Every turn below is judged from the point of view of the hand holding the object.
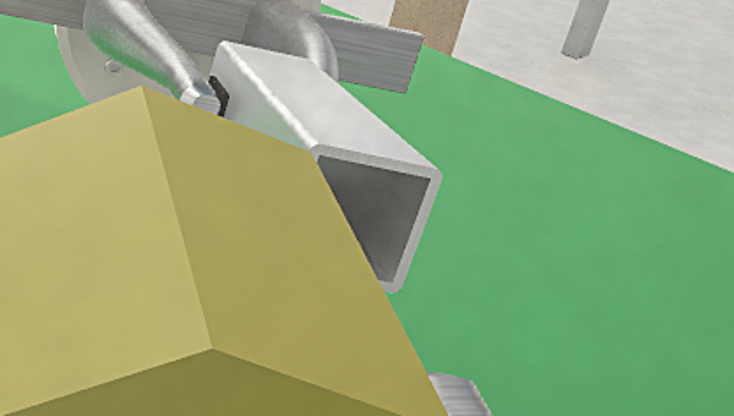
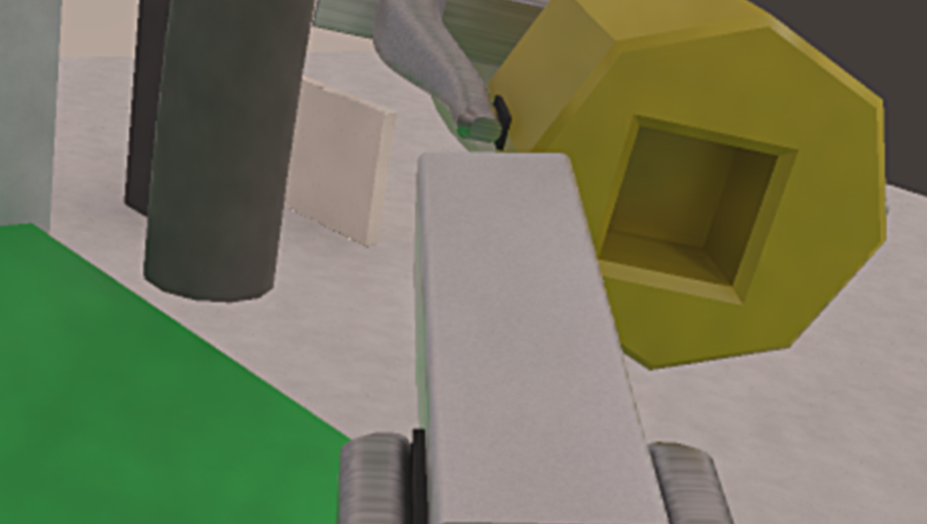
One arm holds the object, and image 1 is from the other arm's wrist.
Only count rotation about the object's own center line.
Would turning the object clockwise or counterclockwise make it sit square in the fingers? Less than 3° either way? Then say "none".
none
